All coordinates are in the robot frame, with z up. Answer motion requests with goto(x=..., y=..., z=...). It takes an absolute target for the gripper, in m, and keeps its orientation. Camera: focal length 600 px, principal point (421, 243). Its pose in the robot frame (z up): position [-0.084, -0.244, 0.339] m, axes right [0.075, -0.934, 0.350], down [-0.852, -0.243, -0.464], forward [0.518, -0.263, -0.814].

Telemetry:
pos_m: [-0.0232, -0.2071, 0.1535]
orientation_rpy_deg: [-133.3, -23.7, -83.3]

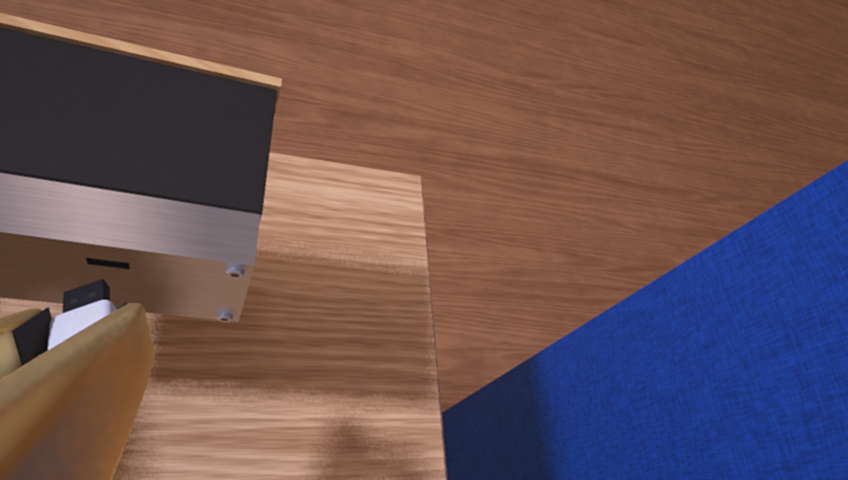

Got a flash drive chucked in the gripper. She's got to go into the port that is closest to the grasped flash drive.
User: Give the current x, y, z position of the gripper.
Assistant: [-0.0232, -0.2071, 0.1535]
